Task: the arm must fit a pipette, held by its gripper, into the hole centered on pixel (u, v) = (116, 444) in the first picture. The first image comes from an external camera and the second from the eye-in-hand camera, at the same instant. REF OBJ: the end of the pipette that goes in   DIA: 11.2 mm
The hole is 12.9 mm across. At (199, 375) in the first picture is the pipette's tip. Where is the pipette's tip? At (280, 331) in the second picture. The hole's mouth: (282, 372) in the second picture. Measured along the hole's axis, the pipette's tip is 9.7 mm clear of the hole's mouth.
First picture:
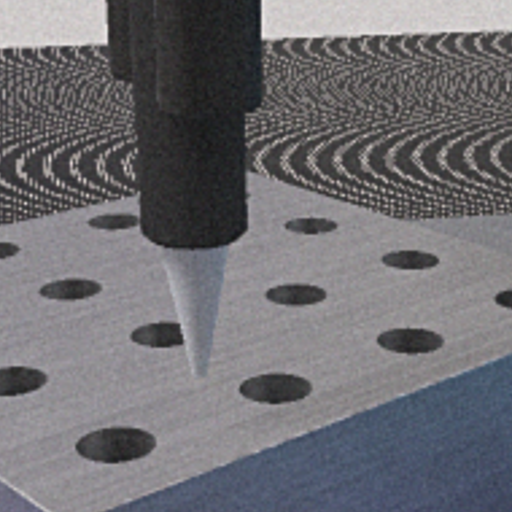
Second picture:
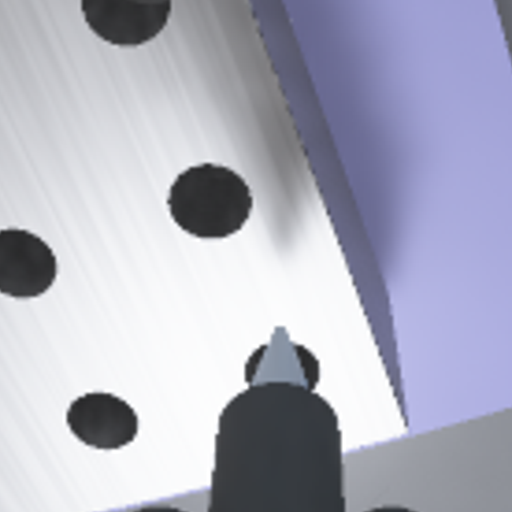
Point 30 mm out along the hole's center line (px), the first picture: (104, 266)
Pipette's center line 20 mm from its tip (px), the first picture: (195, 256)
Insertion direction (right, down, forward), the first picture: [0.00, 0.91, 0.42]
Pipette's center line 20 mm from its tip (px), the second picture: (279, 411)
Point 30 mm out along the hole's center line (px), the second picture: (279, 492)
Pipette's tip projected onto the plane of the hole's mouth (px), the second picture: (281, 298)
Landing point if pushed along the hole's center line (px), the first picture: (202, 429)

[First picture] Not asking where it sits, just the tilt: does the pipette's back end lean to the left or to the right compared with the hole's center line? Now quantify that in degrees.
0 deg

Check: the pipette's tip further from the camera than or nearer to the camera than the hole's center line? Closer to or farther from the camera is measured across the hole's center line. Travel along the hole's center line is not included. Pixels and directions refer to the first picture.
Further

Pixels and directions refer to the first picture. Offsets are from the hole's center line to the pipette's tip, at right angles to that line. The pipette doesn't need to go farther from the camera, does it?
No, it doesn't.
